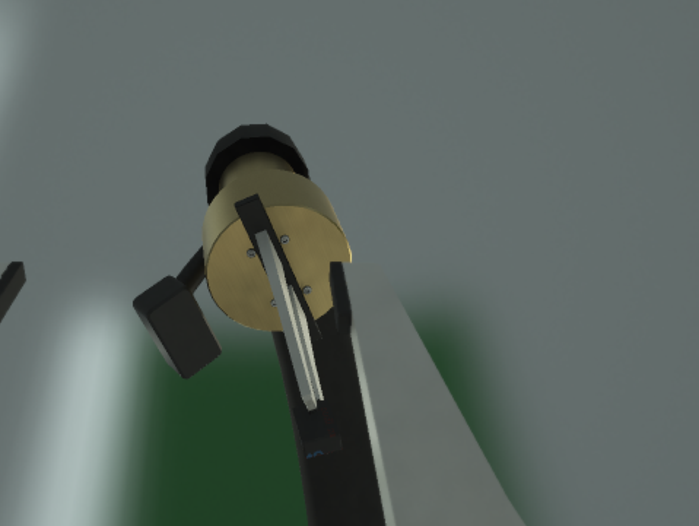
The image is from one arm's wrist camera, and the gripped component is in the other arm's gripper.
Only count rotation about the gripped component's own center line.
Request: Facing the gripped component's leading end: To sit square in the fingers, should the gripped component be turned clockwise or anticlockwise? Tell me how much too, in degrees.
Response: Anticlockwise, 10.6°
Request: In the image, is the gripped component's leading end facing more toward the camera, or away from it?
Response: Toward
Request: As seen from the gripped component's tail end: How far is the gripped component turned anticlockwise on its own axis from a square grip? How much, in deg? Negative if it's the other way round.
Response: 10.6
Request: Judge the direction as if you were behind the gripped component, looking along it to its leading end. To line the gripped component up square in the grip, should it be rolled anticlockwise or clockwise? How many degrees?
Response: Clockwise, 10.6°
